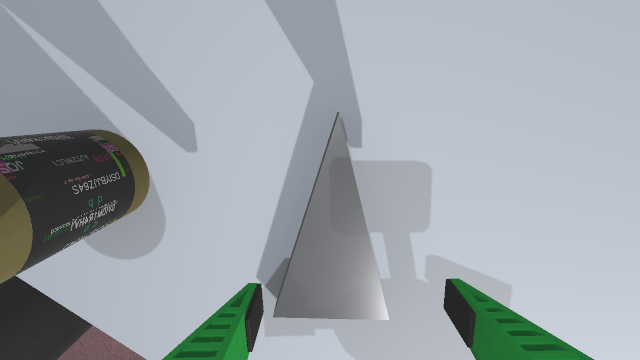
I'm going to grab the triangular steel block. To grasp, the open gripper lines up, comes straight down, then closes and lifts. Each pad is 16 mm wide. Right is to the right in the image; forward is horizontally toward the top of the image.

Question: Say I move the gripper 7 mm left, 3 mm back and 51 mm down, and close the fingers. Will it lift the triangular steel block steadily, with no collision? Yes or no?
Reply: Yes

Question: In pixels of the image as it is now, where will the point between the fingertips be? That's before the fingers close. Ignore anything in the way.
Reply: (333, 250)

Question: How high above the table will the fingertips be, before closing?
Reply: 10 mm

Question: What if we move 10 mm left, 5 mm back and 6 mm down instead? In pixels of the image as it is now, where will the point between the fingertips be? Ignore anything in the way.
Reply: (330, 296)

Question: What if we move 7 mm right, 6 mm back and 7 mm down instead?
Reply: (365, 298)

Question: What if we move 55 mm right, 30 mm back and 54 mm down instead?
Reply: (425, 284)
